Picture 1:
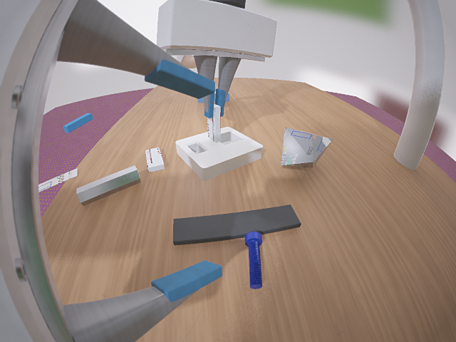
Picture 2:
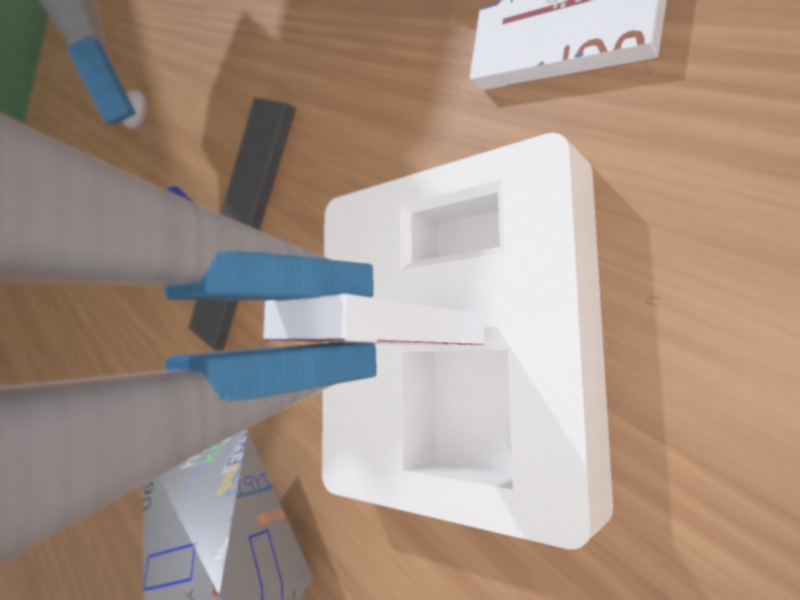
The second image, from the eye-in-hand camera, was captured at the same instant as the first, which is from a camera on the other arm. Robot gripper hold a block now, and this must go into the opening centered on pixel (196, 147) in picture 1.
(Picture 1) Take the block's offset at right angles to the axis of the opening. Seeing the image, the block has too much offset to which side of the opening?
The right

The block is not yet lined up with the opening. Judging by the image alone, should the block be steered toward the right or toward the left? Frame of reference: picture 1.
Toward the left

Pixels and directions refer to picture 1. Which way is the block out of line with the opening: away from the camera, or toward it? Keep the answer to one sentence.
It is out of line away from the camera.

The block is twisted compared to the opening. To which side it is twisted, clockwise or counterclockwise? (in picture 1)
Clockwise

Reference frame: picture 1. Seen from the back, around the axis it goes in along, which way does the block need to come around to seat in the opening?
Counterclockwise
